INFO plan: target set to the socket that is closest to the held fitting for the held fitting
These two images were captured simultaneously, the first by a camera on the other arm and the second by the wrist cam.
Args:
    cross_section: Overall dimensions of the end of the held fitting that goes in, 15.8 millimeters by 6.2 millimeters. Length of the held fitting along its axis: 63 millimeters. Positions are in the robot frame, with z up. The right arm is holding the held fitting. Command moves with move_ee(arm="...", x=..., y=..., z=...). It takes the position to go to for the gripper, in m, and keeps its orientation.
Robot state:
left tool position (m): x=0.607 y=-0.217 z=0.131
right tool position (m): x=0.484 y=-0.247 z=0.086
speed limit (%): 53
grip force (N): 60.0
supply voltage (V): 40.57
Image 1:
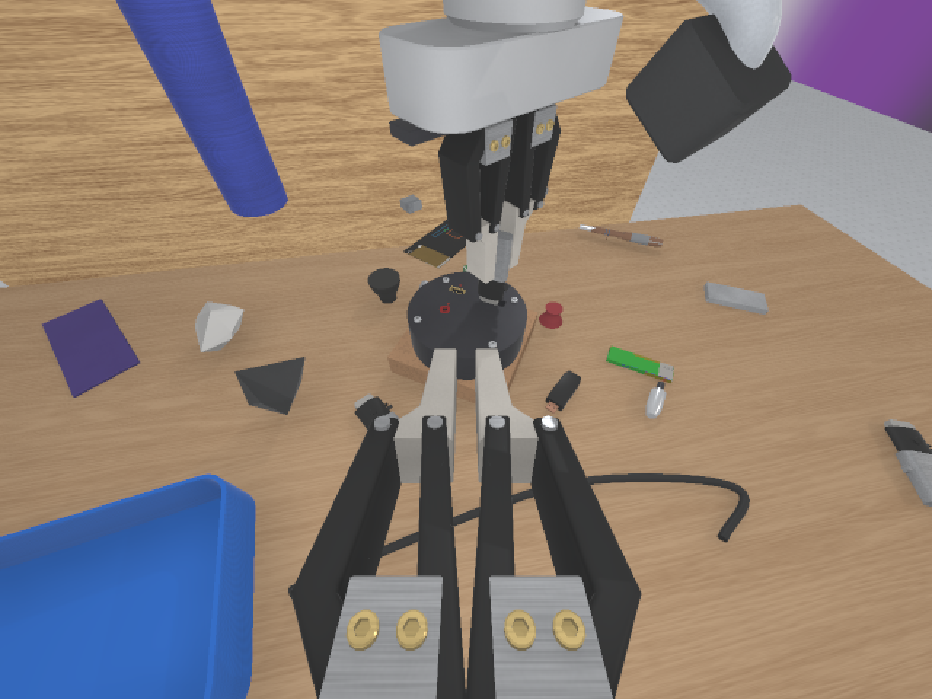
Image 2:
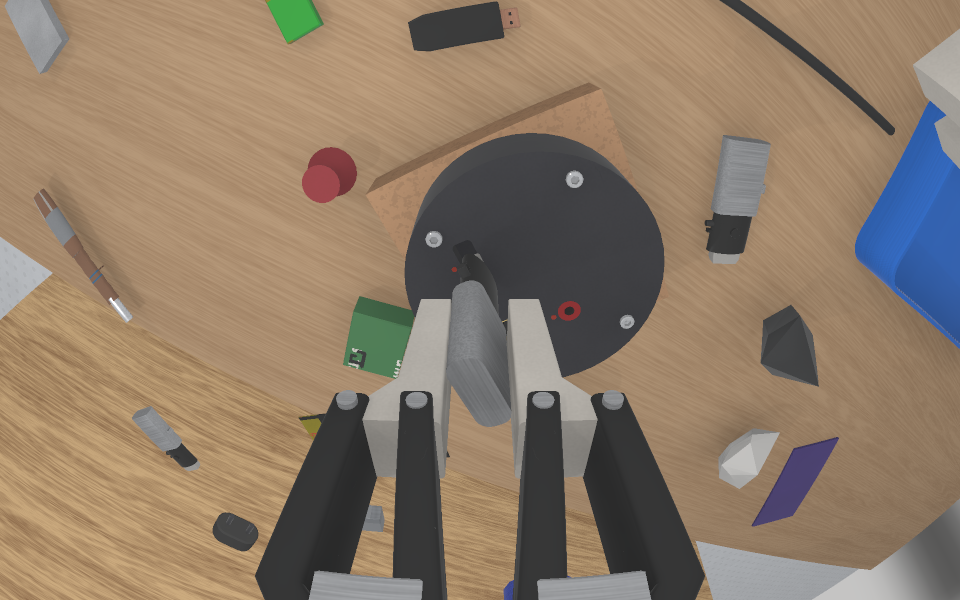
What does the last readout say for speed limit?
53%
